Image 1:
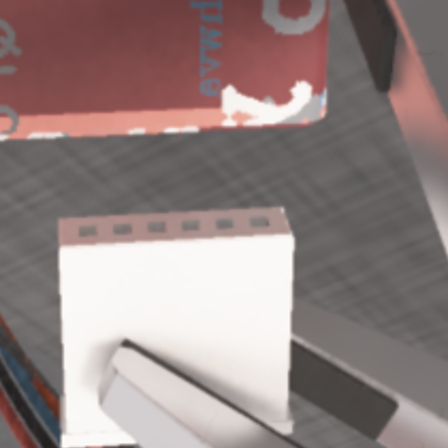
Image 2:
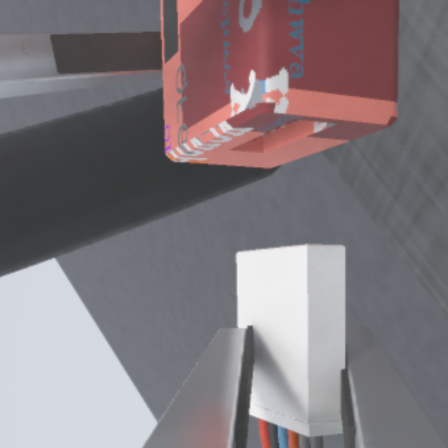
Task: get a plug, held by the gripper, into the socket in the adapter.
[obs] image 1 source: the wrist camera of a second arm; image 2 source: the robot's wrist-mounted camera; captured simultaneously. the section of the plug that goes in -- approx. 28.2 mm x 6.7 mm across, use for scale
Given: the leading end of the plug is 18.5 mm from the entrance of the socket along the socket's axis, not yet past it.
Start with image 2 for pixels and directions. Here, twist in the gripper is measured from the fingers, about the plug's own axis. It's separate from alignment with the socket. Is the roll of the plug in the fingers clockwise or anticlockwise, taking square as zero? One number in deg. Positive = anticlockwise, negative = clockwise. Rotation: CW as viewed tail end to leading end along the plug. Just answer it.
-26.5
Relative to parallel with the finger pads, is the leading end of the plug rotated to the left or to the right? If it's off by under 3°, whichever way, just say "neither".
neither
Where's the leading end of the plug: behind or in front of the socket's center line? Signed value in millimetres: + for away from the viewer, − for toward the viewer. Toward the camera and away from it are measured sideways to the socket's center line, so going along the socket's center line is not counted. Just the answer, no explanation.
-2
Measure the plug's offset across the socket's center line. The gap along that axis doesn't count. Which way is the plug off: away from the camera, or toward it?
toward
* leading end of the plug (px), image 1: [173, 226]
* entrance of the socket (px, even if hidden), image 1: [154, 92]
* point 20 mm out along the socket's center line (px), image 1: [155, 238]
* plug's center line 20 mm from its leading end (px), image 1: [174, 360]
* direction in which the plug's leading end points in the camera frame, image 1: [-0.02, -0.94, -0.35]
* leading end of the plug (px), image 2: [286, 248]
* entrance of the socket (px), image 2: [278, 138]
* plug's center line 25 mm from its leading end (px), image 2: [287, 393]
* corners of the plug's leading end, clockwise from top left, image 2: [236, 251], [306, 244], [345, 245], [269, 252]
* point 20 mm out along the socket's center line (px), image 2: [279, 257]
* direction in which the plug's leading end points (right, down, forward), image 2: [-0.01, -0.99, -0.14]
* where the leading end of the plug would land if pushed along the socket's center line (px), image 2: [284, 135]
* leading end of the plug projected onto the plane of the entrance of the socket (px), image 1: [173, 90]
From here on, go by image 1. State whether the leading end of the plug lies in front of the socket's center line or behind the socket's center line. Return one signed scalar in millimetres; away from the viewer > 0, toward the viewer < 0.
0
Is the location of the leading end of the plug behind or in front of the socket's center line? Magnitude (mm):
0 mm
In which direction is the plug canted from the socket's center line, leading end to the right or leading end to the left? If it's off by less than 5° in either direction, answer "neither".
neither
